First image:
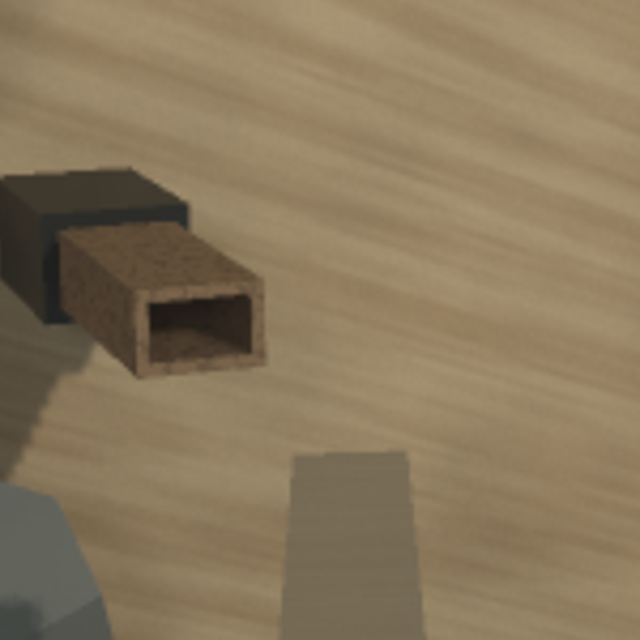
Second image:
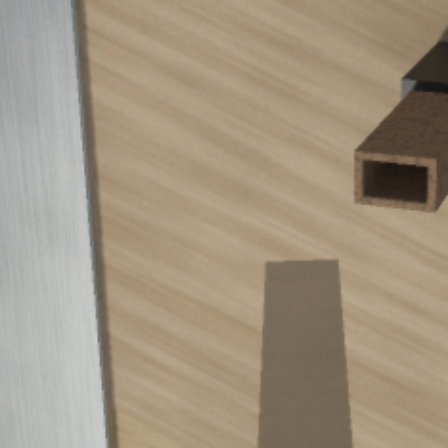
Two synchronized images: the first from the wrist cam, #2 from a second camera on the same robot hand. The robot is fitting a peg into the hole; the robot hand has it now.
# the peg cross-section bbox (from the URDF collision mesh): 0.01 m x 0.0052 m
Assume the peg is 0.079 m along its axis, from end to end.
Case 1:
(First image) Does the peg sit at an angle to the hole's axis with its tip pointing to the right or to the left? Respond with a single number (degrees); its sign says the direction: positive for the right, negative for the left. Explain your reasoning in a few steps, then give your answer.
Tip at (351, 479)
30 mm back along its center line: (352, 603)
If it were straight, that would be at (489, 592)
The difference has a component of 128.7 px to the left
At about 12.61 px/mm, that's 128.7 / 12.61 = 10.2 mm
Its rear end leans asin(10.2 / 30) = 20° that way, so its tip points to the right
Answer: 20

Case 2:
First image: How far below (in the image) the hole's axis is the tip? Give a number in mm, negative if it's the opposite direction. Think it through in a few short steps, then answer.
Tip at (351, 479), hole at (201, 329)
Gap along the axis ≈ 46.5 mm
Pushed straight in, it lands at (202, 356)
Its miss has a component of 27.3 px toward the bottom of the picture
Scale that way ≈ 9.07 px/mm
Offset = 27.3 / 9.07 = 3.0 mm
Answer: 3.0

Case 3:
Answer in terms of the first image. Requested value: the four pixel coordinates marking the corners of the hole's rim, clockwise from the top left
(148, 304), (251, 294), (252, 354), (150, 364)

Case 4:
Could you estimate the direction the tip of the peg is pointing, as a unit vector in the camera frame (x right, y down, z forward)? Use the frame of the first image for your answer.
[-0.03, -0.25, 0.97]

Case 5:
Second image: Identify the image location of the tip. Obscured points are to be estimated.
(302, 276)

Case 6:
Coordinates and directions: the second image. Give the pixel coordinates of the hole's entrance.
(394, 181)

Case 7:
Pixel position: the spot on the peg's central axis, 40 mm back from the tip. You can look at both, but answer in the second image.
(305, 429)

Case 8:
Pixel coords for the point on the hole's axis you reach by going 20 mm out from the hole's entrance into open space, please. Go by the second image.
(359, 225)

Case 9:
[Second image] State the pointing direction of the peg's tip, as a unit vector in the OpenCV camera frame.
[-0.03, -0.41, 0.91]

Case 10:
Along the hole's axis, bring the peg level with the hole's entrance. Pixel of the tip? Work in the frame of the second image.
(394, 165)
